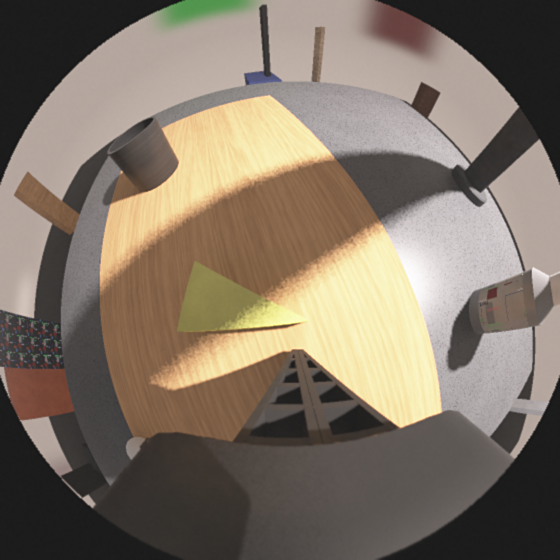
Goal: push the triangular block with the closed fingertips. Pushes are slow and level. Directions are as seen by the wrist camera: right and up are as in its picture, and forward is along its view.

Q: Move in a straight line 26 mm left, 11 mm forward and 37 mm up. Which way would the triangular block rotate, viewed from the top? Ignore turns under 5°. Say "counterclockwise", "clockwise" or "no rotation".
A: counterclockwise
